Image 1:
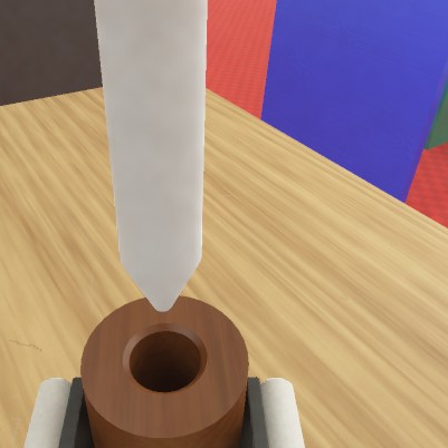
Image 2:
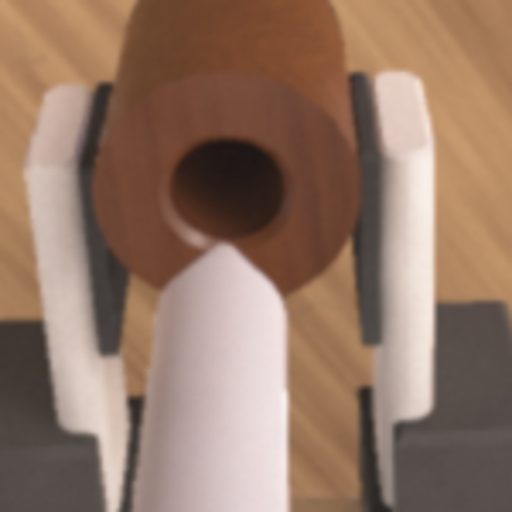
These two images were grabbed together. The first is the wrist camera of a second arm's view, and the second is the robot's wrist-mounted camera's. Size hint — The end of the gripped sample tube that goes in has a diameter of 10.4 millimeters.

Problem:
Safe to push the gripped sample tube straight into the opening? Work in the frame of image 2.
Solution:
Yes. It's lined up and straight, so push it straight in.
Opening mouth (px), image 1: [165, 356]
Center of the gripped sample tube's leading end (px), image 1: [162, 304]
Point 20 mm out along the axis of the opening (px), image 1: [161, 256]
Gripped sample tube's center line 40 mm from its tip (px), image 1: [151, 5]
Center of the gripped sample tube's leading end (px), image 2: [223, 257]
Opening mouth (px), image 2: [226, 194]
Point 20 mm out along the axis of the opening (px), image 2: [220, 313]
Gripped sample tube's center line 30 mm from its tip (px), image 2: [211, 486]
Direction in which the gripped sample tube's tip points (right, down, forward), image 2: [-0.01, -0.41, 0.91]
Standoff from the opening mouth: 11.2 mm
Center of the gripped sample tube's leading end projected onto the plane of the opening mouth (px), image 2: [226, 194]
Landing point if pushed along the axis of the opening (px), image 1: [164, 356]
